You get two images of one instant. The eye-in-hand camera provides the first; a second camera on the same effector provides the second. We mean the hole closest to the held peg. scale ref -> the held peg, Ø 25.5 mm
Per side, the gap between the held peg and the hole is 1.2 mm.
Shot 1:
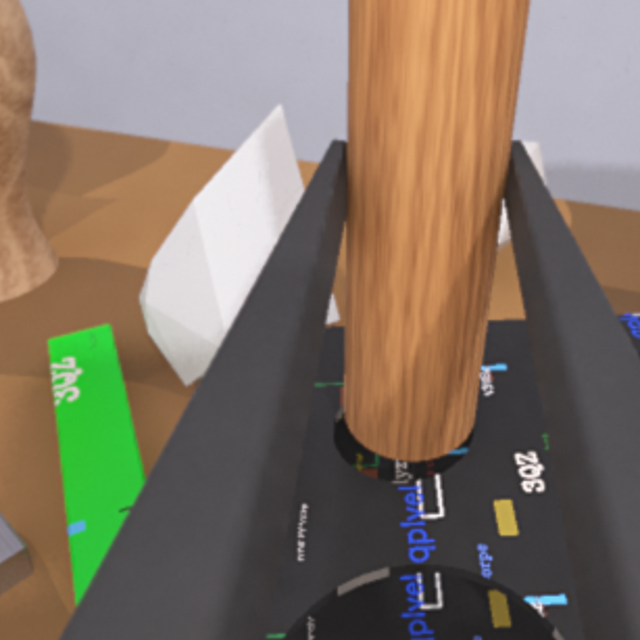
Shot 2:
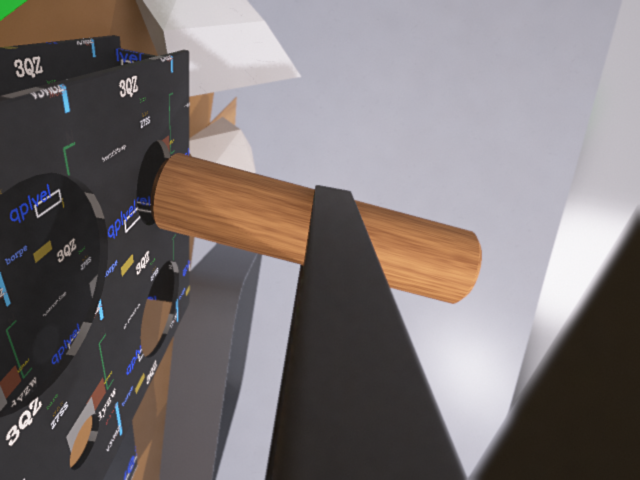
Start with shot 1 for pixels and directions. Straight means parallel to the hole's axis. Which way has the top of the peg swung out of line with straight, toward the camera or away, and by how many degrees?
Toward the camera, 4°
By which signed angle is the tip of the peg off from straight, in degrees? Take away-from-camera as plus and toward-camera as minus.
+4°
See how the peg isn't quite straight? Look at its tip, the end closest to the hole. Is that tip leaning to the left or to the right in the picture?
Left
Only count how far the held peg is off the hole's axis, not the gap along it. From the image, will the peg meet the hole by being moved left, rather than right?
Yes
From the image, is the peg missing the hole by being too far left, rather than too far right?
No
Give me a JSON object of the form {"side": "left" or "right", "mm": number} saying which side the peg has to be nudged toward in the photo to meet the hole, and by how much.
{"side": "left", "mm": 1}
